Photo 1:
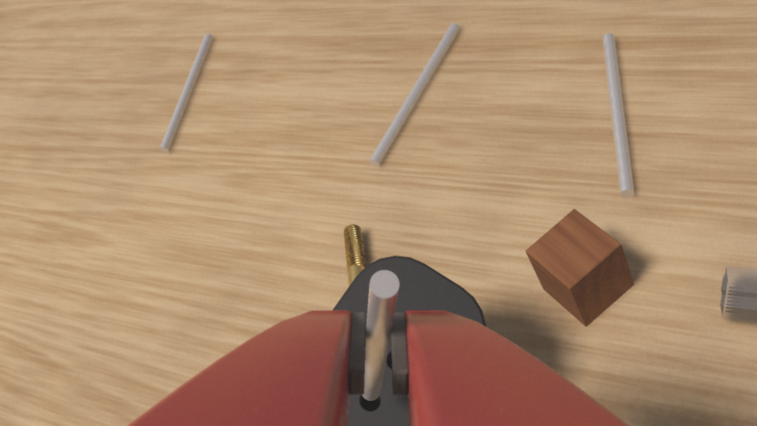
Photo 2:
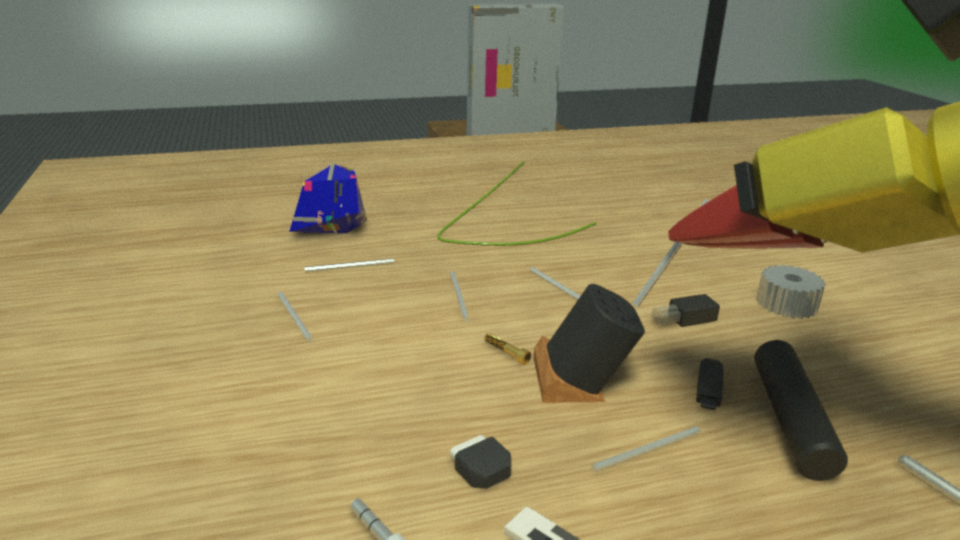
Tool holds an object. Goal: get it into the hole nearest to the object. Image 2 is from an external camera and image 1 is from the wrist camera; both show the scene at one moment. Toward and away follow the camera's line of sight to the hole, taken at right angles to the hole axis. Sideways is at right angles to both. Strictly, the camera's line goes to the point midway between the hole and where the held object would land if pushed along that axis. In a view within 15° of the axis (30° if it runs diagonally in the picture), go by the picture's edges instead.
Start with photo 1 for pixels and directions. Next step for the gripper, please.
Swing the object's rear end 2° down in the image, pivoting on its leading end. Then slide it straight in.

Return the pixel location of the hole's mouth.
x=370, y=400

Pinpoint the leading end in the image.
x=370, y=391

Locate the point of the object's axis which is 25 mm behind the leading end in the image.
x=374, y=361

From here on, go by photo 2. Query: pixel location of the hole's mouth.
x=624, y=319

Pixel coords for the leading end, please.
x=635, y=304

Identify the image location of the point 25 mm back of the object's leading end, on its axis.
x=661, y=267

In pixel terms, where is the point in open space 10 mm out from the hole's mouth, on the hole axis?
x=635, y=305

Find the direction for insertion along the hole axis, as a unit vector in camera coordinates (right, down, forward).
[-0.49, 0.79, 0.37]

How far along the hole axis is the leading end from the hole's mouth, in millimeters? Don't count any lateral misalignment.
10.3 mm

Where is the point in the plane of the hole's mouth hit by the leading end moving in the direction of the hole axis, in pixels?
x=624, y=319

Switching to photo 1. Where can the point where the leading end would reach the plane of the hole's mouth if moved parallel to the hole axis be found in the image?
x=370, y=399

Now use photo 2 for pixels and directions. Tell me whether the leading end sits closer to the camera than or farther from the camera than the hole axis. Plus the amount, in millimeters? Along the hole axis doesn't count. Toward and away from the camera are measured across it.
0.1 mm farther
